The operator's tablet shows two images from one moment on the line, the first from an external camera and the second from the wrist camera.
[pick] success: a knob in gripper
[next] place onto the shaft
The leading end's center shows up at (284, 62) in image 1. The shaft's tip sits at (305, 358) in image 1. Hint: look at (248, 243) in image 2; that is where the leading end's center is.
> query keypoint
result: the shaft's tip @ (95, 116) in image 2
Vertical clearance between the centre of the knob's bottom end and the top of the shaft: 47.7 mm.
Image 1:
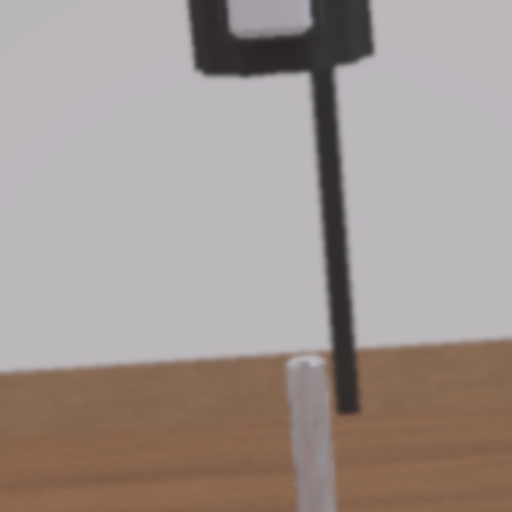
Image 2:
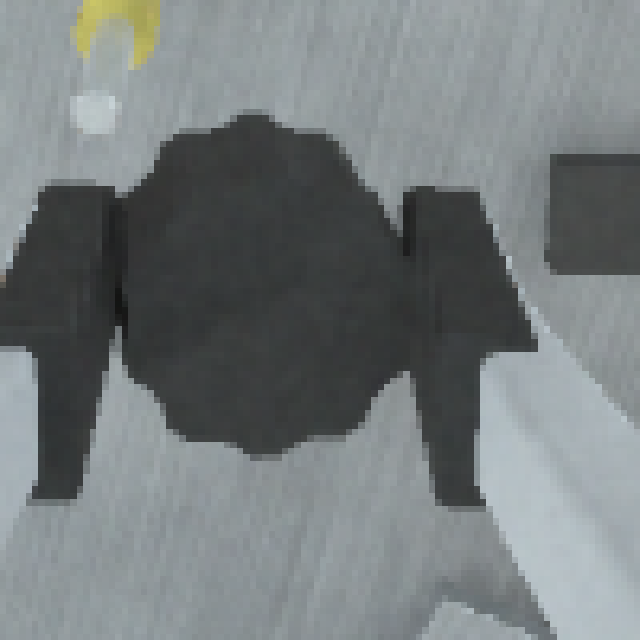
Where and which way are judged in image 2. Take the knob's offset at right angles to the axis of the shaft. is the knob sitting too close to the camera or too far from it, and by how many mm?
too close to the camera, 3.5 mm
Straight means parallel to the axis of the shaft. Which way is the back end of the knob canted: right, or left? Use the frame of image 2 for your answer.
It's canted right.
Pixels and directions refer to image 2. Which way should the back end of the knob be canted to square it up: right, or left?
It should be canted left.
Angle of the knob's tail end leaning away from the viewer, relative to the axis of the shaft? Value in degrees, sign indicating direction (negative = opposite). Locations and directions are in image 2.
0
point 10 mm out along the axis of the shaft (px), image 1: (300, 296)
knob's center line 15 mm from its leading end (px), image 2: (267, 308)
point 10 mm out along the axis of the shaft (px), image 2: (89, 140)
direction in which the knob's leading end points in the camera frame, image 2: [-0.11, -0.23, 0.97]
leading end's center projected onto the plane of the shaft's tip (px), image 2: (239, 102)
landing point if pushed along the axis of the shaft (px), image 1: (310, 379)
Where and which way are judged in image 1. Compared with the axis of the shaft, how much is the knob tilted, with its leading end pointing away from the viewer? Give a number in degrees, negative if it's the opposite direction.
5
